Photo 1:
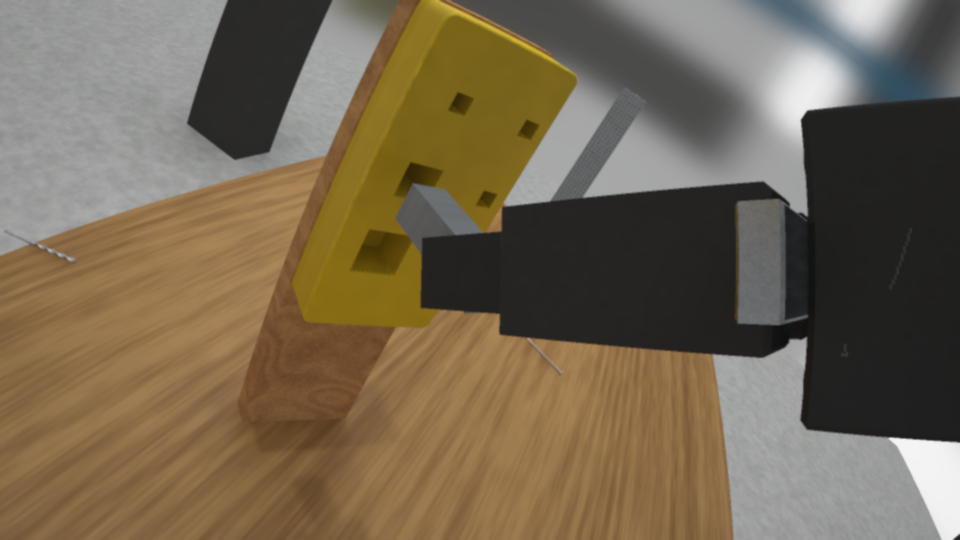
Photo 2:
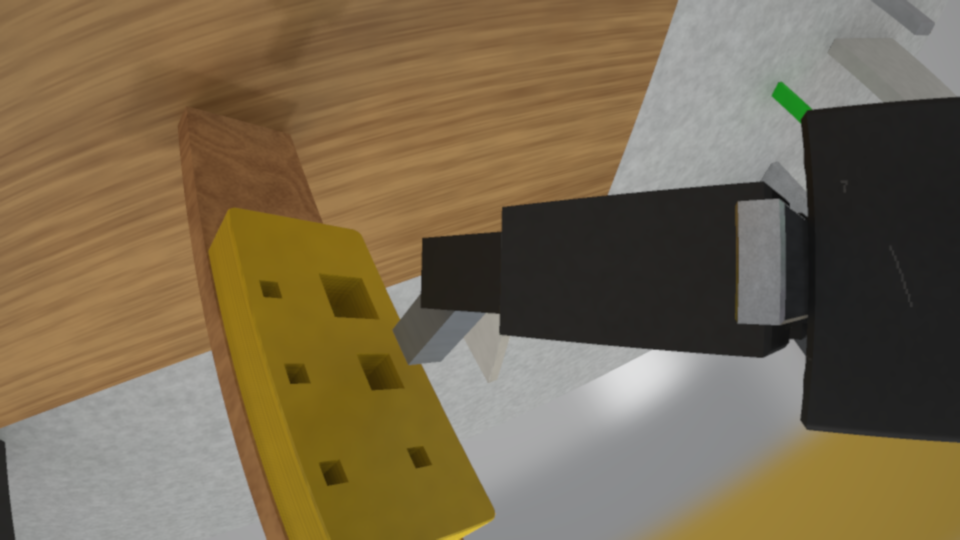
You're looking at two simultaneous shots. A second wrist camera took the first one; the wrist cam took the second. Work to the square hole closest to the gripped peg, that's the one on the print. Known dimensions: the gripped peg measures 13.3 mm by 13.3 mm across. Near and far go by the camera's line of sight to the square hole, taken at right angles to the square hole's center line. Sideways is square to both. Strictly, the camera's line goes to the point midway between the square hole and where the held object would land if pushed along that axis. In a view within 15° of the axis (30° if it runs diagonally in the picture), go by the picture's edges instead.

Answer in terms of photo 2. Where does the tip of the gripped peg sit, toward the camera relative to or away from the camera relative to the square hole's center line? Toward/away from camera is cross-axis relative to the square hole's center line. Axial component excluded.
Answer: away
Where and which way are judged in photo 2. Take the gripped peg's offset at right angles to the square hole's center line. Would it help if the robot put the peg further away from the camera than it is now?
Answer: No
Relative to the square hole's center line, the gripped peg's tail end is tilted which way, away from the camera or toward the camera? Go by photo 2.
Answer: toward
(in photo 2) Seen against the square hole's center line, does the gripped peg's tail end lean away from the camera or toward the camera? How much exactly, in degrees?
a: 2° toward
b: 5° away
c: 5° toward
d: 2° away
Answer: c
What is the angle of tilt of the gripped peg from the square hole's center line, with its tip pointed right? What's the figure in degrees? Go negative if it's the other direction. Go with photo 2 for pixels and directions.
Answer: +3
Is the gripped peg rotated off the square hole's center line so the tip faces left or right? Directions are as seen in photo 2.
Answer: right
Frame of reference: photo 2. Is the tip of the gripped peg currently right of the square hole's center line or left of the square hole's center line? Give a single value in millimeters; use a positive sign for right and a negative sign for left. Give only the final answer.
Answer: +2.8
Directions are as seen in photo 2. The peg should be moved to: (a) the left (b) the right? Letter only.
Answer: a
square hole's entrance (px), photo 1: (418, 183)
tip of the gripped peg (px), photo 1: (420, 203)
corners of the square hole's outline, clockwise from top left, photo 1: (410, 161), (443, 170), (426, 203), (393, 196)
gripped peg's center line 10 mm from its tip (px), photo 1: (434, 221)
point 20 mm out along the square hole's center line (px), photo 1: (441, 216)
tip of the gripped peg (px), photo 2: (416, 346)
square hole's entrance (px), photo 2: (380, 371)
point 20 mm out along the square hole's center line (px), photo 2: (414, 335)
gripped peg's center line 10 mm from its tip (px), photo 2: (432, 327)
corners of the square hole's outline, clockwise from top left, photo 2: (356, 353), (389, 353), (404, 388), (371, 390)
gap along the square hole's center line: 14.2 mm
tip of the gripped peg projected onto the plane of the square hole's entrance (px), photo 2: (393, 370)
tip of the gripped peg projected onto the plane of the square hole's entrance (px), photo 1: (404, 180)
